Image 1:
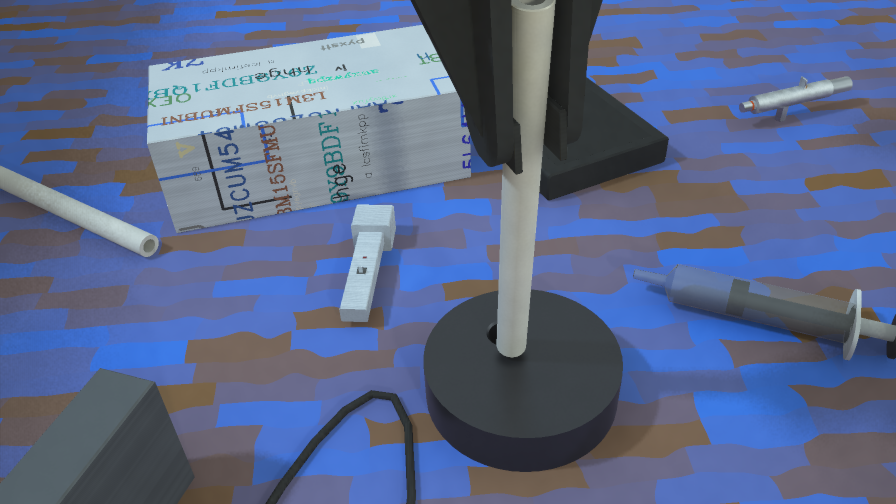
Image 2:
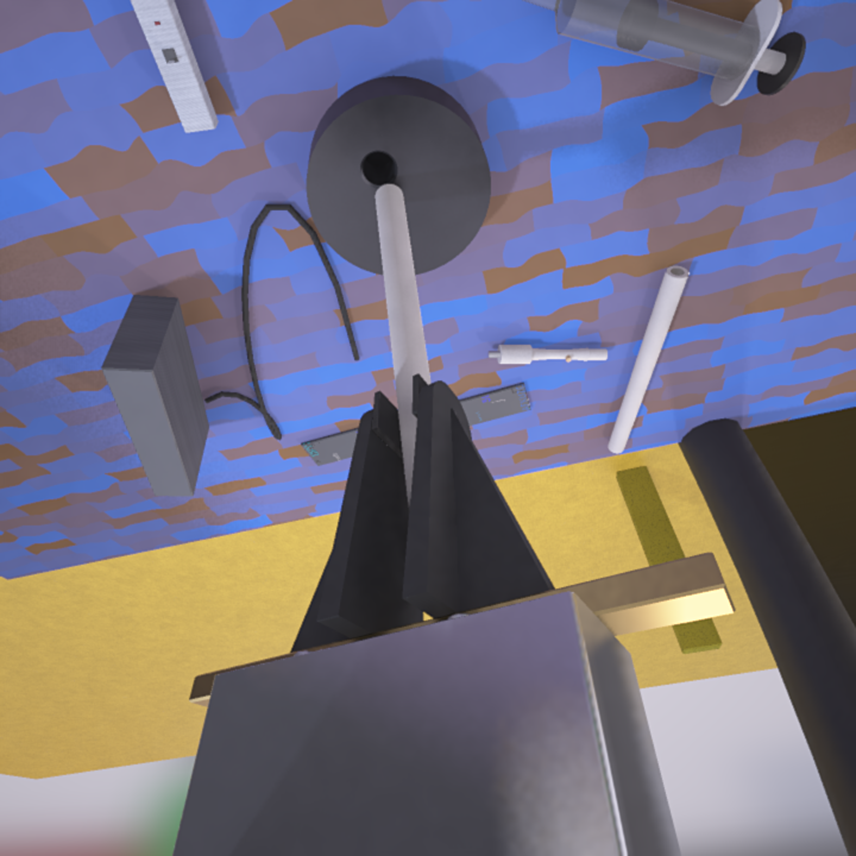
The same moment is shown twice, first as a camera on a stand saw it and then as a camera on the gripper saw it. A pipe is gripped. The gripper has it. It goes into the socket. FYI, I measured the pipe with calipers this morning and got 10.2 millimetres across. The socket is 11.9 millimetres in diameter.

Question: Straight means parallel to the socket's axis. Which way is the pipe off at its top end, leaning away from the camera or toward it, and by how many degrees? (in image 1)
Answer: Toward the camera, 10°
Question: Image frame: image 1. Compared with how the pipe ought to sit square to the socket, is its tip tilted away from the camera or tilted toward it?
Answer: Away from the camera
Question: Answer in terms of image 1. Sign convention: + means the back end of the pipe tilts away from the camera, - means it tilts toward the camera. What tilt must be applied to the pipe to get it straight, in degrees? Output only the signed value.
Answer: +10
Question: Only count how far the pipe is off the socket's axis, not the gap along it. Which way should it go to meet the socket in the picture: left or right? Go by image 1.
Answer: Left
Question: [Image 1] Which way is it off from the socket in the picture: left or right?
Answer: Right
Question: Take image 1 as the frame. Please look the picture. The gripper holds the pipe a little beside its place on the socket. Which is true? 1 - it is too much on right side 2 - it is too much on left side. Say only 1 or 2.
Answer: 1
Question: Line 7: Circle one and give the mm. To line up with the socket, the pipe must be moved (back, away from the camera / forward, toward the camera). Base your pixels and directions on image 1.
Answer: Back, away from the camera, 8.7 mm
